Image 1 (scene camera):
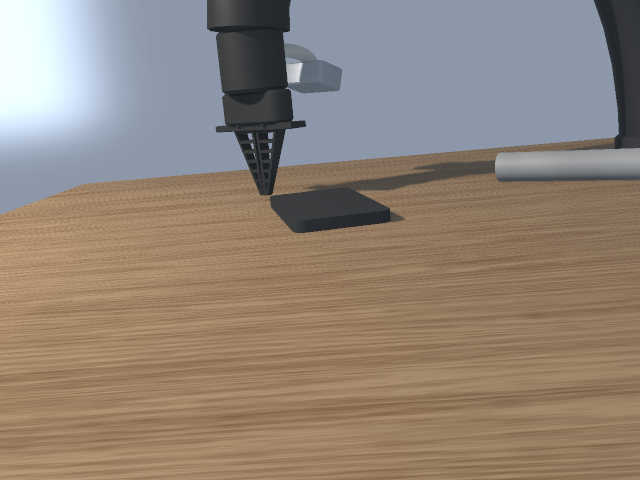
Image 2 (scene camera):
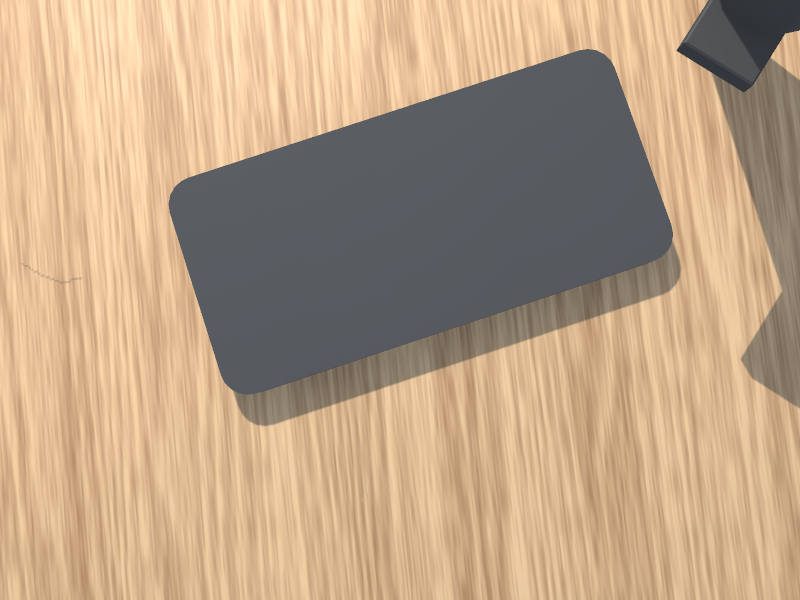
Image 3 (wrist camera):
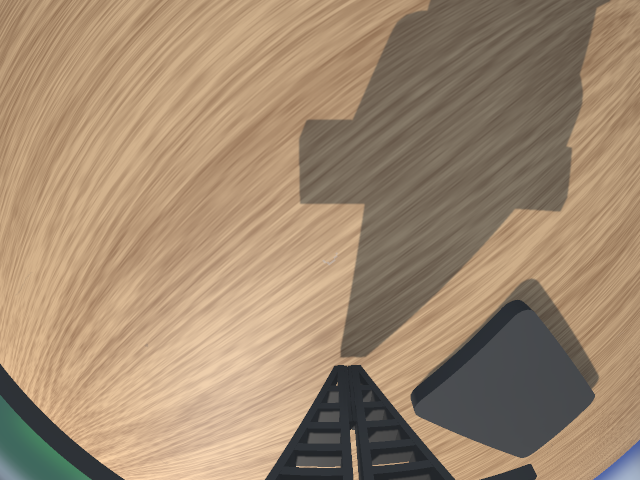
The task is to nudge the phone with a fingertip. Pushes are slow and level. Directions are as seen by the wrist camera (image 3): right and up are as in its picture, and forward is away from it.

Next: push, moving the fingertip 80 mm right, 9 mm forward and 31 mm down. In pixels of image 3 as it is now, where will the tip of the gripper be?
(489, 398)

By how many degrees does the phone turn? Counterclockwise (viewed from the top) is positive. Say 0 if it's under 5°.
0

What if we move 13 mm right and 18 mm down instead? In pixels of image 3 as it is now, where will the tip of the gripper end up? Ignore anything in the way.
(374, 403)

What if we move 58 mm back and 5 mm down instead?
(364, 471)

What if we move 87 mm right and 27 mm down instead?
(507, 398)

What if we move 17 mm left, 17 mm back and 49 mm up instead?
(305, 259)
